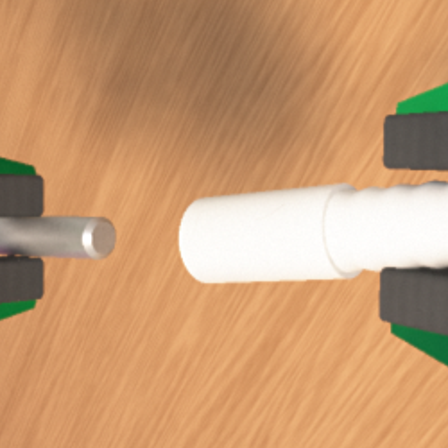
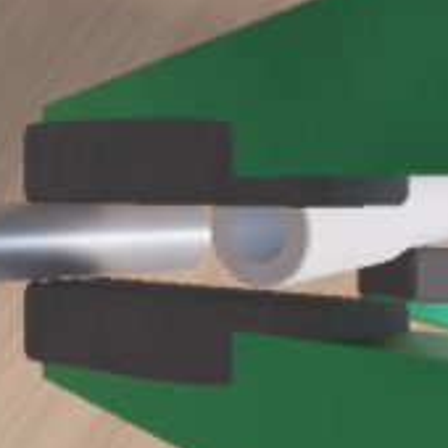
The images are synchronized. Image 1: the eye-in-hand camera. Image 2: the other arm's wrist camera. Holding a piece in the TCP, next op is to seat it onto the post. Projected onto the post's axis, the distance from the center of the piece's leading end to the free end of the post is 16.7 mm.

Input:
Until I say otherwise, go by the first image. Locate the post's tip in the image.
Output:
(103, 238)
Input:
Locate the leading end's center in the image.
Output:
(206, 240)
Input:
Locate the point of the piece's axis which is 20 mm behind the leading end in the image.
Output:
(328, 231)
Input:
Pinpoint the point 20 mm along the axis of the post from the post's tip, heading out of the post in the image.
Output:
(205, 241)
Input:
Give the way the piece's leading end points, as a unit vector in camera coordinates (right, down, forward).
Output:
[-0.83, 0.09, 0.55]
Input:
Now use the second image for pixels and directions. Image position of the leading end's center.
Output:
(257, 231)
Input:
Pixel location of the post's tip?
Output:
(187, 235)
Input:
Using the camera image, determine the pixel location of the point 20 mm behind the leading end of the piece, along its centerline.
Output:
(355, 214)
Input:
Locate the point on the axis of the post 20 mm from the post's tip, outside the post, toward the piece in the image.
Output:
(309, 230)
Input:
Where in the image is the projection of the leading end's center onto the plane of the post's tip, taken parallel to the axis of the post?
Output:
(153, 235)
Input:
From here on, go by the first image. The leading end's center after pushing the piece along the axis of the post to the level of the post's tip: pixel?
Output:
(123, 238)
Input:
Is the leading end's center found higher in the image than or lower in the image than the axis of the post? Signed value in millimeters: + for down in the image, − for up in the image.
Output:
0
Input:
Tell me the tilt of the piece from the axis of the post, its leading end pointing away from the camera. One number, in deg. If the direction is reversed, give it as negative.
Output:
-2.1
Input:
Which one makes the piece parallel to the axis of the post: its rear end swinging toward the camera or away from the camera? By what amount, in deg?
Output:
2.1° toward
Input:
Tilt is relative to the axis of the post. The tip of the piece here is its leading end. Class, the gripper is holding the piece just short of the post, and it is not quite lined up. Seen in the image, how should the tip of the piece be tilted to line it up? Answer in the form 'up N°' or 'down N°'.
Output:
up 4.2°
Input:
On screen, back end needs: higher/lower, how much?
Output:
Lower, 4.2°
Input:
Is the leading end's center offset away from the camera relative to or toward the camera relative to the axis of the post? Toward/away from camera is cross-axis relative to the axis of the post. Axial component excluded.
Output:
Away
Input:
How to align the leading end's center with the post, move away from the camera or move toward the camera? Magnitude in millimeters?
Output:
4 mm toward
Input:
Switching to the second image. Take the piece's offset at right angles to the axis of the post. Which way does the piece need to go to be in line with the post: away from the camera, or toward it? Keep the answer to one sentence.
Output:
It needs to go toward the camera.
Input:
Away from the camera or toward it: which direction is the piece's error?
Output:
Away from the camera.
